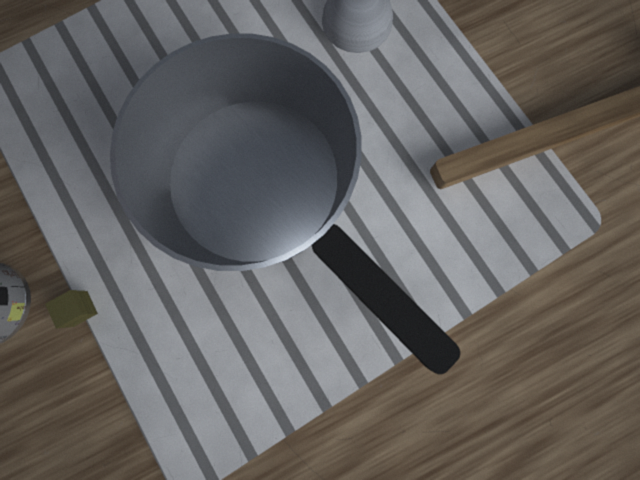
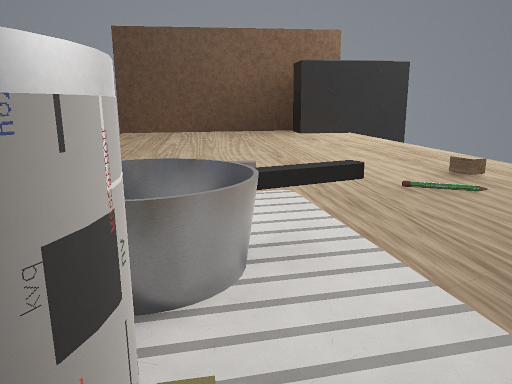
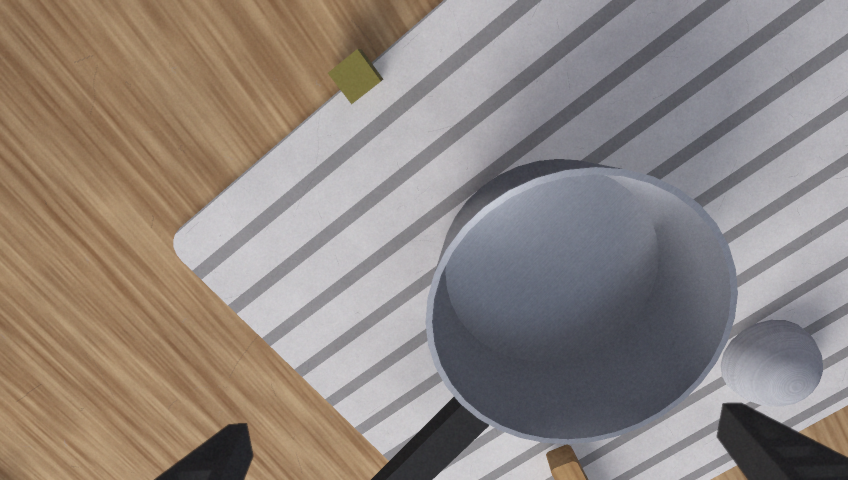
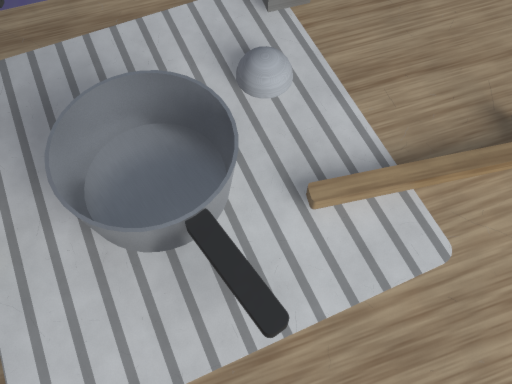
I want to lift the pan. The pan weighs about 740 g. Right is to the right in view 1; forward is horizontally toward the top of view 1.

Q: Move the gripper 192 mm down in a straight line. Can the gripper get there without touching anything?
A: Yes
